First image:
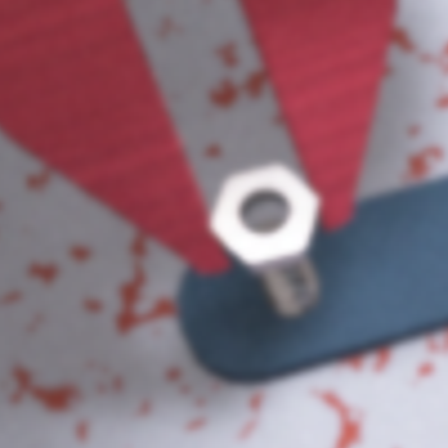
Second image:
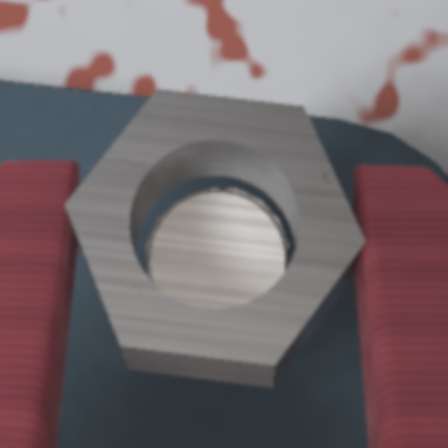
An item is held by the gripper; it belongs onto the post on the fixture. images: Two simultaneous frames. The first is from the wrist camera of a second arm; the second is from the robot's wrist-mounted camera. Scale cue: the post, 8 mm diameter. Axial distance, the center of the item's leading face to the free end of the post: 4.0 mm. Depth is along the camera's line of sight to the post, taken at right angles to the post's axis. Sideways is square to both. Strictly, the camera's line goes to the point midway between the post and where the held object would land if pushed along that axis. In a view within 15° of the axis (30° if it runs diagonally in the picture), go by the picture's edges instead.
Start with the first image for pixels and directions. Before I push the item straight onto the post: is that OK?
Not yet. Tilt the item's back end 8 degrees away from the camera, pivoting on its leading end. Then slide it straight on.
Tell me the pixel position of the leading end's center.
x=269, y=228
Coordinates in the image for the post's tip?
x=273, y=240
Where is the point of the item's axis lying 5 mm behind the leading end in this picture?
x=266, y=216
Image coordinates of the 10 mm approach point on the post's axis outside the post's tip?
x=262, y=210
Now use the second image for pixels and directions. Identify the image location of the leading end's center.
x=215, y=253
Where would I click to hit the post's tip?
x=217, y=260
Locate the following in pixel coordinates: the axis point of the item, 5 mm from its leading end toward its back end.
x=214, y=231
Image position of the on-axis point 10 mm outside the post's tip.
x=218, y=243
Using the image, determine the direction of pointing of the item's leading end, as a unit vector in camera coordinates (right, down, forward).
[0.02, 0.42, 0.91]
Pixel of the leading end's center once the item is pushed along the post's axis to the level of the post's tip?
x=215, y=260
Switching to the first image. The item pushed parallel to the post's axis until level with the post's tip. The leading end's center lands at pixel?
x=274, y=240
